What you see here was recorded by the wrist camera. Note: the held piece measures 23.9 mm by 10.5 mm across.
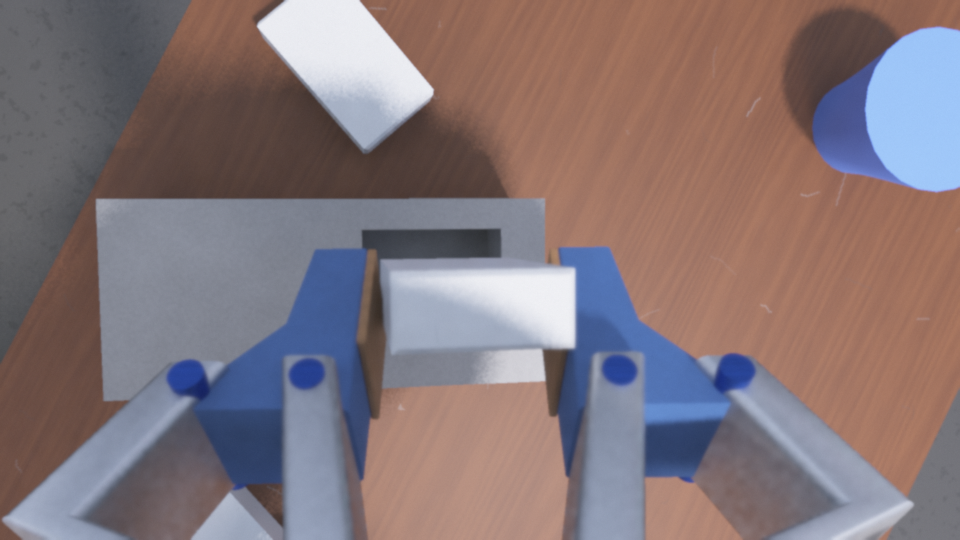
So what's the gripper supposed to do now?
It's lined up and straight, so slide it straight in.

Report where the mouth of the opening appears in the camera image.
(433, 269)

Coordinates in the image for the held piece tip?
(445, 286)

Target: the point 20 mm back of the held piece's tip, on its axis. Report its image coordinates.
(461, 296)

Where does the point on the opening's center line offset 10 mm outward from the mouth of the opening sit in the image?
(437, 271)

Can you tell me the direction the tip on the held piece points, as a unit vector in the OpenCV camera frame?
[-0.17, -0.05, 0.98]

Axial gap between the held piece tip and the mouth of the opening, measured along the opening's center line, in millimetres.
Hard to tell when looking along the axis: about 27 to 43 mm. A side view would help.

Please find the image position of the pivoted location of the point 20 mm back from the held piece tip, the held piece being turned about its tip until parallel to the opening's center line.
(460, 296)

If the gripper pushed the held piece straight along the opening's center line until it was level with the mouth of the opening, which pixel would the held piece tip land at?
(430, 276)
